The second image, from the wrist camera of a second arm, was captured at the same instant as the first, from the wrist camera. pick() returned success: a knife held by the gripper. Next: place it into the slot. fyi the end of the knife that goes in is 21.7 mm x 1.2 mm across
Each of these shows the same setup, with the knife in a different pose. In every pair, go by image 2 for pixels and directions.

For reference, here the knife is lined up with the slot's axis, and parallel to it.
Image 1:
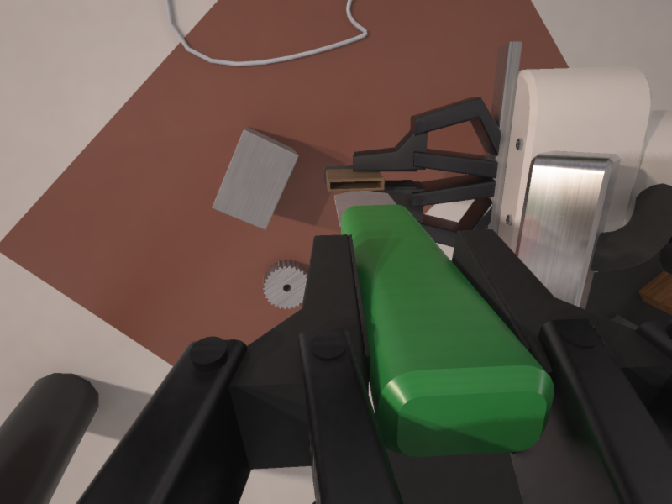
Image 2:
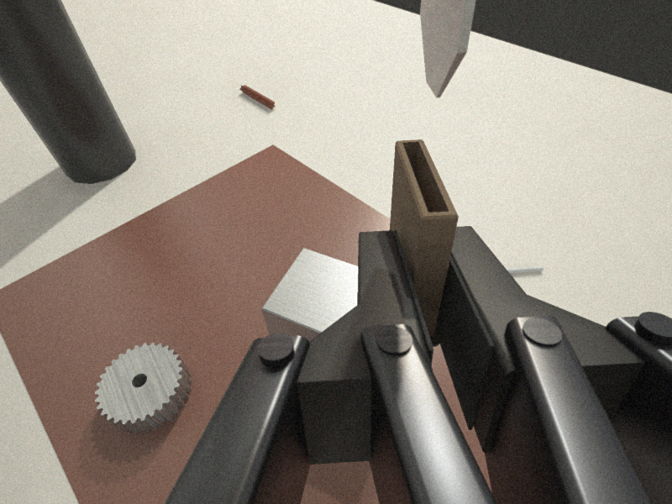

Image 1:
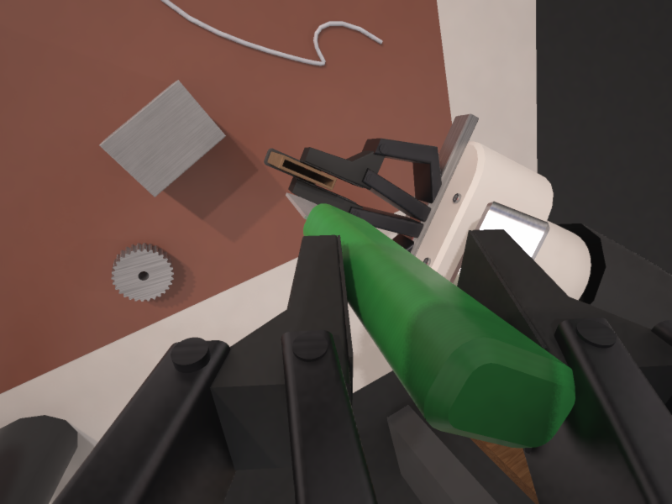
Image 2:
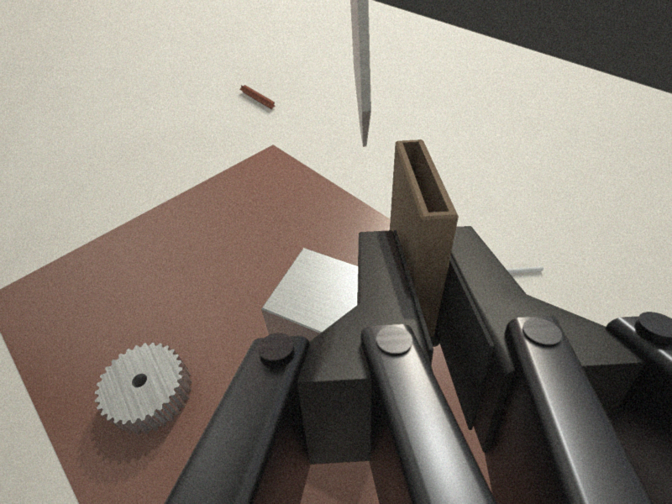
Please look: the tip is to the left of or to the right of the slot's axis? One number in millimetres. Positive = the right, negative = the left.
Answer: -10.2
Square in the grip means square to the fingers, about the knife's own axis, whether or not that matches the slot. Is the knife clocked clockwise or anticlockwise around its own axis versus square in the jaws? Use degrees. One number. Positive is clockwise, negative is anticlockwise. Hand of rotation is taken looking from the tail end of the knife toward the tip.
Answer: 27
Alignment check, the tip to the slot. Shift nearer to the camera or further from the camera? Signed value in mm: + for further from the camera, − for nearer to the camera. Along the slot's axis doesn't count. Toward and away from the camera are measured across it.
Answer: 3.5
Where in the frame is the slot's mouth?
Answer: (422, 172)

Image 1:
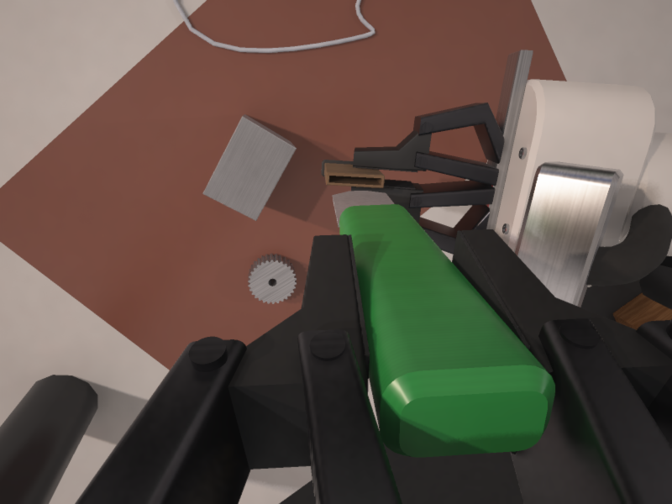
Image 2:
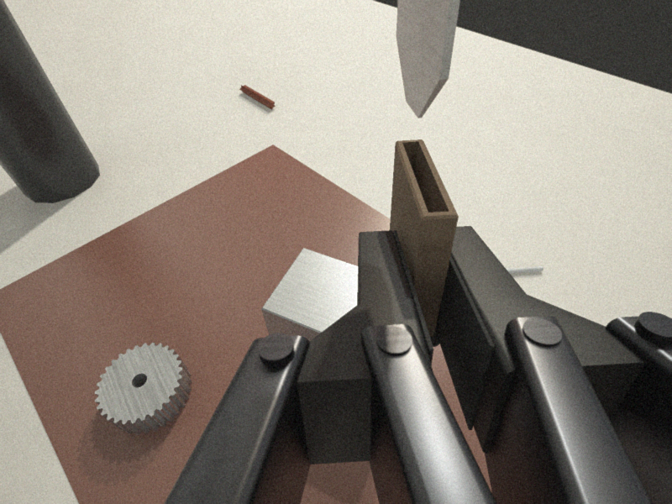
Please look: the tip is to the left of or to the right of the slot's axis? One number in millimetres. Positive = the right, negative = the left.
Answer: -2.6
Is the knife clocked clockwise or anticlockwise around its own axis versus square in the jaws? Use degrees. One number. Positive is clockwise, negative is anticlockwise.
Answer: 0
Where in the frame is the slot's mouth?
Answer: (422, 172)

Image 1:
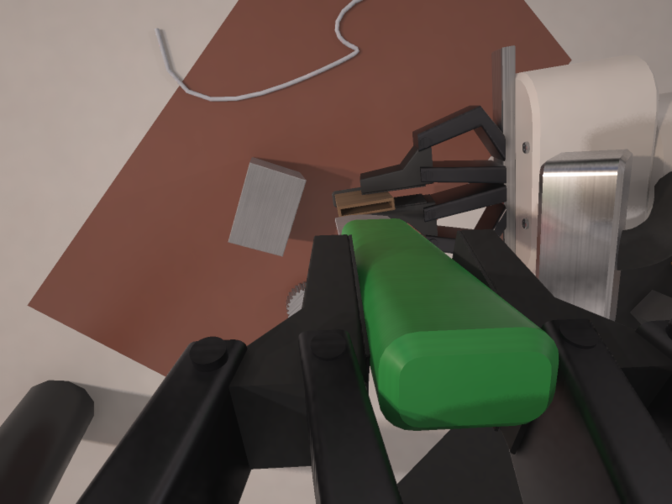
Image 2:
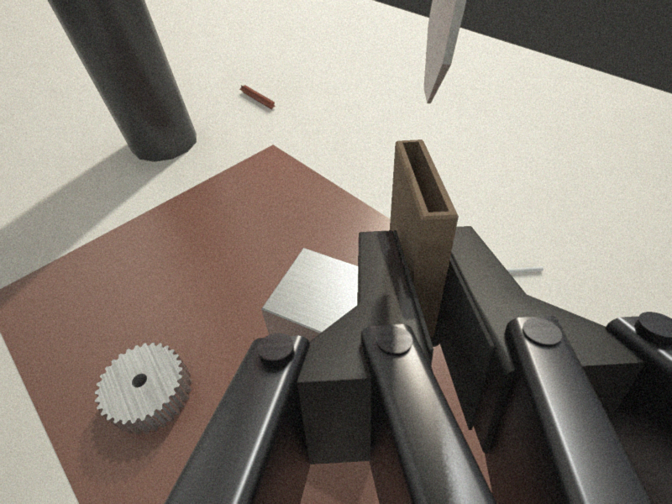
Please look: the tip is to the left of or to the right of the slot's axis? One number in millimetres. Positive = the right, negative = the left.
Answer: -0.8
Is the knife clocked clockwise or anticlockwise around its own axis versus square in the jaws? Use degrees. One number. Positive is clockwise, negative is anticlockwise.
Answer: 0
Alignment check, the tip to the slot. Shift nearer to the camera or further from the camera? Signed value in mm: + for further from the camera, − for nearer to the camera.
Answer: -4.4
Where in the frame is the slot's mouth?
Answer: (422, 172)

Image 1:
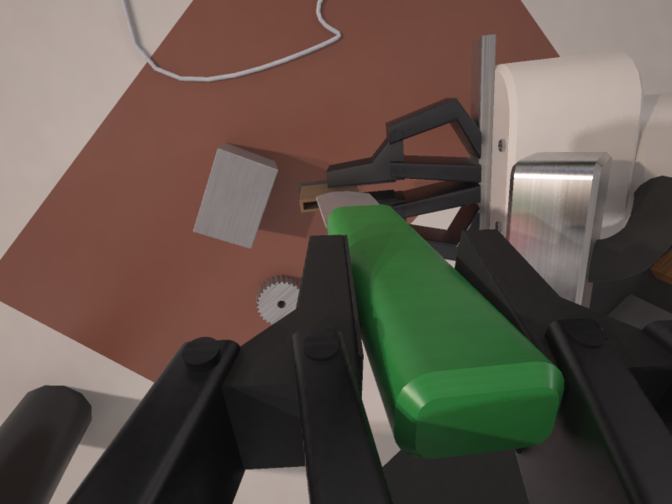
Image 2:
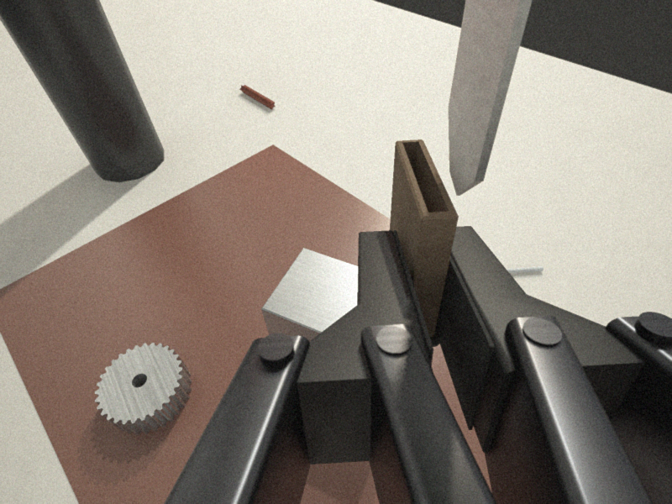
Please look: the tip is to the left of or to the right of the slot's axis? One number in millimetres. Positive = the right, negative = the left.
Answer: 5.5
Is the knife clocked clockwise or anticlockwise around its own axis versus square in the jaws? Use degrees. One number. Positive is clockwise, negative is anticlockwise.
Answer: 0
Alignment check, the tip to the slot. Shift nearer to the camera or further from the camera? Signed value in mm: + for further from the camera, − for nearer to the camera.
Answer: 3.0
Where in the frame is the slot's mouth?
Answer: (422, 172)

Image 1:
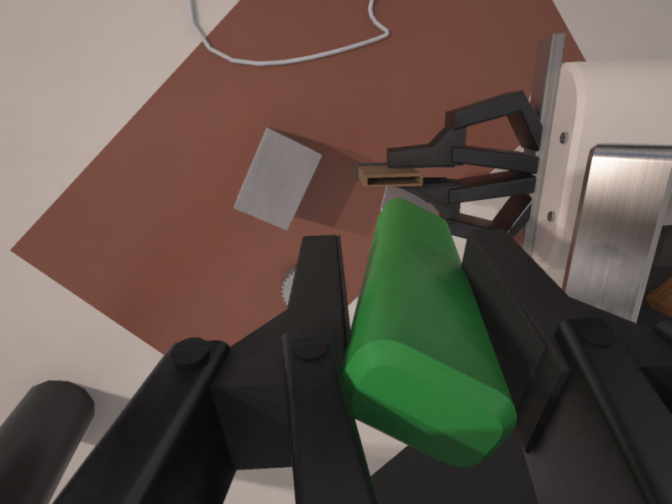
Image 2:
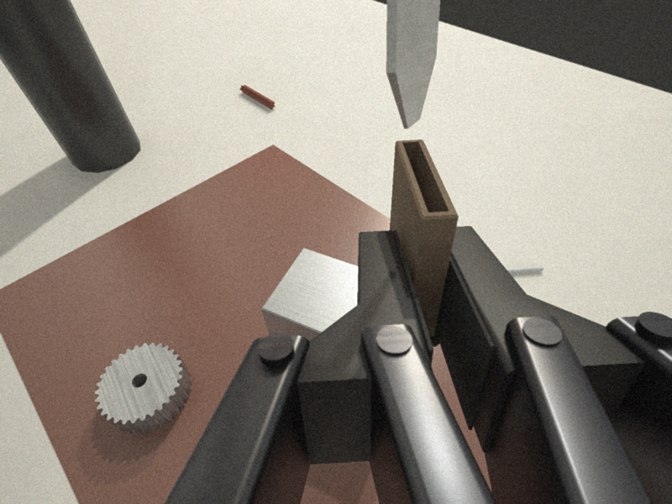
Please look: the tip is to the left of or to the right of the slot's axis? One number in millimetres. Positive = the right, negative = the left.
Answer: -2.4
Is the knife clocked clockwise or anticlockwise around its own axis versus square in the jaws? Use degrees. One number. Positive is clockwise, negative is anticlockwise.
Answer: 26
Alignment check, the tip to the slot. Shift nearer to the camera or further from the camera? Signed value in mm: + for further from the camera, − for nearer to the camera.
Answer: 5.8
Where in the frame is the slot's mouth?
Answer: (422, 172)
